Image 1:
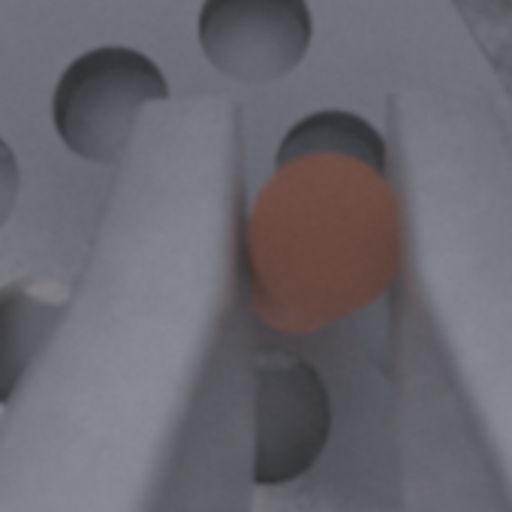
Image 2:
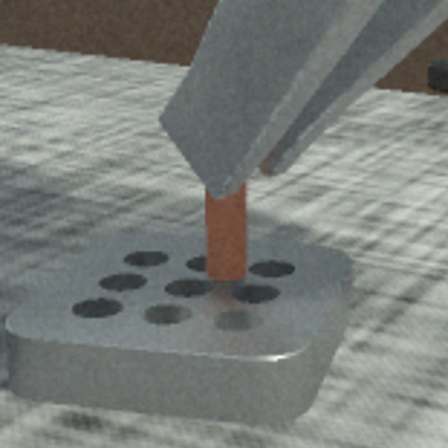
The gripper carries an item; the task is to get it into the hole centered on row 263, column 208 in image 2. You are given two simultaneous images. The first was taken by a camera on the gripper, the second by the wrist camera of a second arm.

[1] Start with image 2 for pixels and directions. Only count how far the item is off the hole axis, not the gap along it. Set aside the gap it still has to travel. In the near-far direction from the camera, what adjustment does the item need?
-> Move it farther from the camera.
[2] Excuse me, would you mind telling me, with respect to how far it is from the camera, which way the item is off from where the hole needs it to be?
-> Too near the camera
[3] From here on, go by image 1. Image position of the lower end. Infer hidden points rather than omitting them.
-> (297, 277)
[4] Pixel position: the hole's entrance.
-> (333, 169)
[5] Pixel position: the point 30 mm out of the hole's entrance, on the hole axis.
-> (360, 113)
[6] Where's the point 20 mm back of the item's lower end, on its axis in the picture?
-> (307, 261)
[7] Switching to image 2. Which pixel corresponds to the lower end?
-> (227, 273)
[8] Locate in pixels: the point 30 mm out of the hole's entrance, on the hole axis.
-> (206, 139)
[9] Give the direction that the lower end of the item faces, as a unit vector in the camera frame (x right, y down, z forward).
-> [-0.01, 0.97, 0.23]
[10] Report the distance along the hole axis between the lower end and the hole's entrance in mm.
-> 1.2 mm
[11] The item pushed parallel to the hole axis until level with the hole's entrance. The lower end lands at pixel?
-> (227, 277)
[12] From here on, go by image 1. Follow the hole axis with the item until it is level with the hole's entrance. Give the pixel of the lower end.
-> (296, 278)
